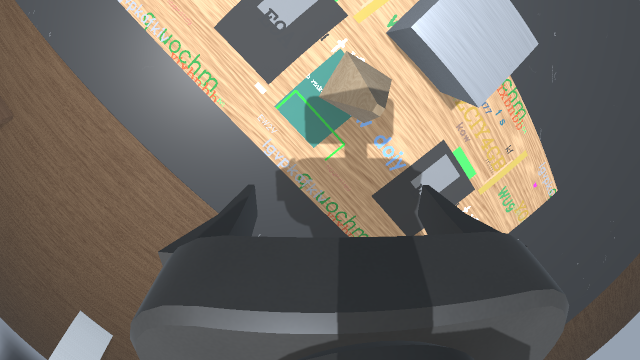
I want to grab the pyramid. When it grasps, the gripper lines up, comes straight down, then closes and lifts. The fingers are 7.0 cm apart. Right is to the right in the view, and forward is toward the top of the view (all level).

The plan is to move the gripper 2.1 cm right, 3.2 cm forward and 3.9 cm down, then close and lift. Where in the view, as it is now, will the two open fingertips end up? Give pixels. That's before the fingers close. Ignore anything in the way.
(306, 104) and (440, 109)

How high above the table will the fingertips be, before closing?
8.0 cm

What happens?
It's held firmly, and lifts cleanly.

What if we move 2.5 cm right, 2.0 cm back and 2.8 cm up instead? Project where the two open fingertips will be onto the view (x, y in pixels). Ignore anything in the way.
(315, 283) and (484, 272)

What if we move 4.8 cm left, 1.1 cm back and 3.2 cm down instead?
(186, 188) and (310, 189)

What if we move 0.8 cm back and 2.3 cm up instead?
(247, 248) and (433, 246)

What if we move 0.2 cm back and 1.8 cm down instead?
(263, 185) and (408, 185)
